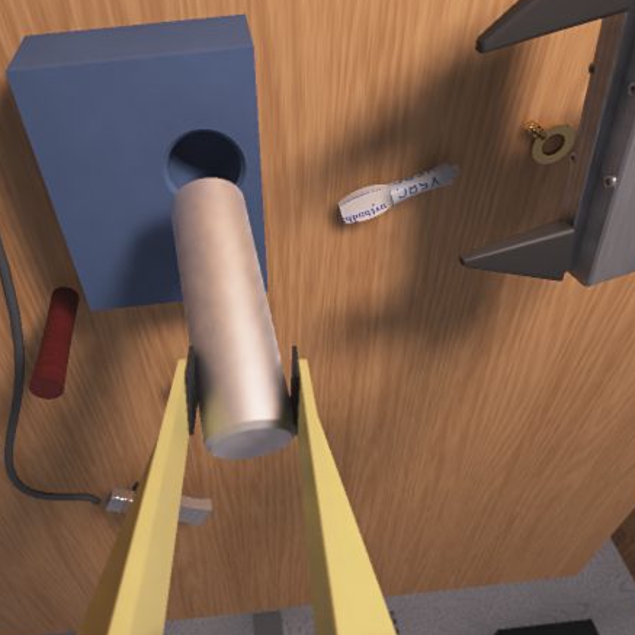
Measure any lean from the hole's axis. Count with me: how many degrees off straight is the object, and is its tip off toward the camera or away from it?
15 degrees, toward the camera.
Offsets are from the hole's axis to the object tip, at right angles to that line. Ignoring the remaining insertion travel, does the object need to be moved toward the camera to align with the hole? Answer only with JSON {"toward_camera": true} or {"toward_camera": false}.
{"toward_camera": true}
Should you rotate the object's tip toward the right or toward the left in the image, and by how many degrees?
Toward the right, 5°
